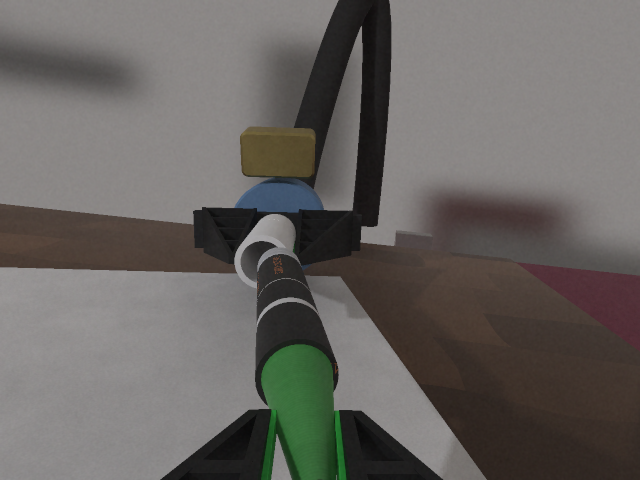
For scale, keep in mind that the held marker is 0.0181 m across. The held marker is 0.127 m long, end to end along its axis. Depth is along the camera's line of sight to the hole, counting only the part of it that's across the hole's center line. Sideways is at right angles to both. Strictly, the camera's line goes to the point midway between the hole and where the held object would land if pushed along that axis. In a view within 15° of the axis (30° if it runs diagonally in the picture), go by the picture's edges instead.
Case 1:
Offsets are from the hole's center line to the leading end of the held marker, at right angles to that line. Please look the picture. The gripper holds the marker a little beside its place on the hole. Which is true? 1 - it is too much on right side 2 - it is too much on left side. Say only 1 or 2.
1
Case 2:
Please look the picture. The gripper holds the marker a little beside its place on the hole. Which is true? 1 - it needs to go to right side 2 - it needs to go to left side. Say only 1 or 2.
2
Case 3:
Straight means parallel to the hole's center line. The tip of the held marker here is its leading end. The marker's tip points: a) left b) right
a
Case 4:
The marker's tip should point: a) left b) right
b
